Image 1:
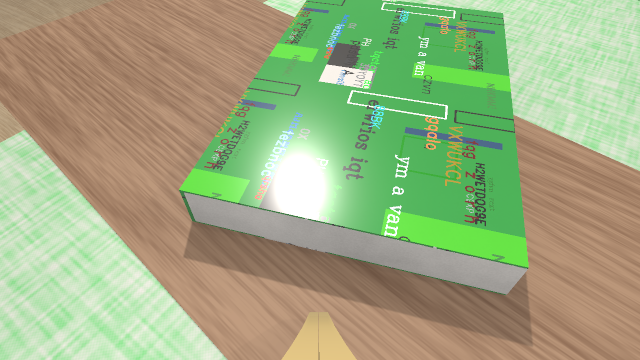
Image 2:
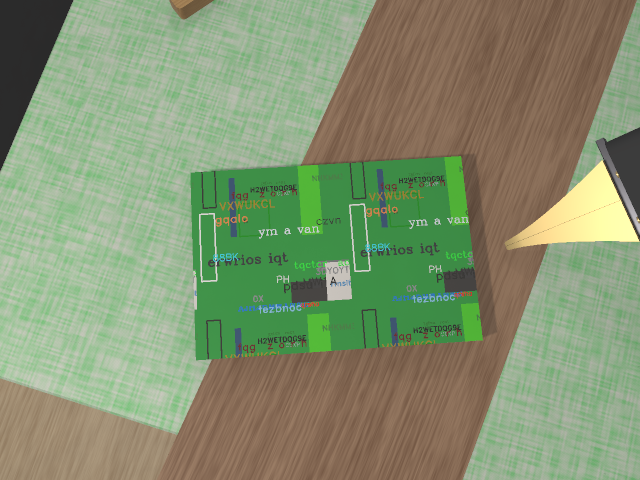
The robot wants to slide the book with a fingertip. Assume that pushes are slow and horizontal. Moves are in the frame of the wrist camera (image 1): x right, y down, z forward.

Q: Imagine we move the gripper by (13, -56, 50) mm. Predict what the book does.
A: It slides along with almost no turn.

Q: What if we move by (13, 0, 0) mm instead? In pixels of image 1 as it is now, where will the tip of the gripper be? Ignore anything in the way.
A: (353, 316)

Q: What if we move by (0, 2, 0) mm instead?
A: (318, 321)

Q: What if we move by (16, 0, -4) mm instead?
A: (362, 320)
